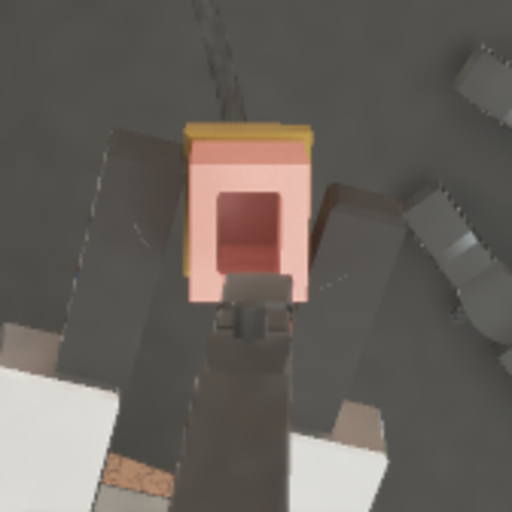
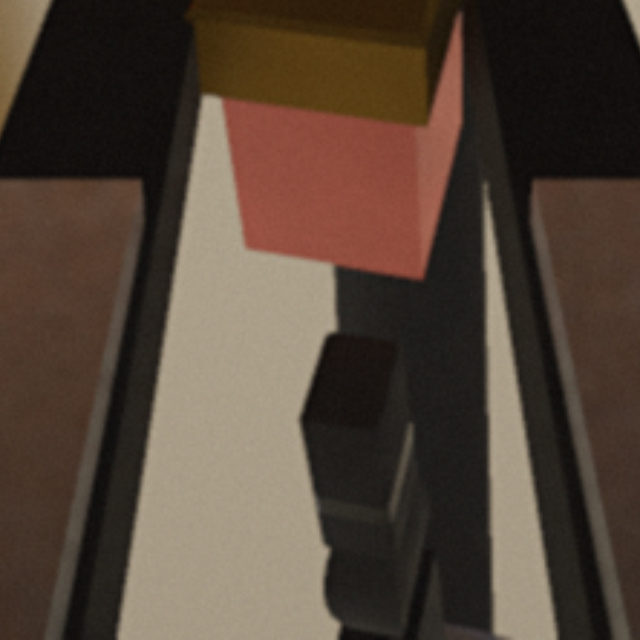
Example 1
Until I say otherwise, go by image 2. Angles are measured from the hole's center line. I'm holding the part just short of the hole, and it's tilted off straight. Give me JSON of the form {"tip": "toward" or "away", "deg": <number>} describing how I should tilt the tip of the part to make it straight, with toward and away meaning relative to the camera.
{"tip": "toward", "deg": 3}
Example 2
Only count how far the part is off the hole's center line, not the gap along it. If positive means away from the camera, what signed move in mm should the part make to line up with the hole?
+5.1 mm
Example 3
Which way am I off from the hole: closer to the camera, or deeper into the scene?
Closer to the camera.
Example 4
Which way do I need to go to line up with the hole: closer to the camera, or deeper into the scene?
Deeper into the scene.
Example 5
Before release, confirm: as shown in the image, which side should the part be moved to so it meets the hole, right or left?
Right
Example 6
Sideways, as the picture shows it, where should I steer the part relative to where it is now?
Further right
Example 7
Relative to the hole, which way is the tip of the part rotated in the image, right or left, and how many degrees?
Left, 2 degrees
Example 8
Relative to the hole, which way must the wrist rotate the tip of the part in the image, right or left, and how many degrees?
Right, 2 degrees
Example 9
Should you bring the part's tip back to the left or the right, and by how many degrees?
The right, 2°
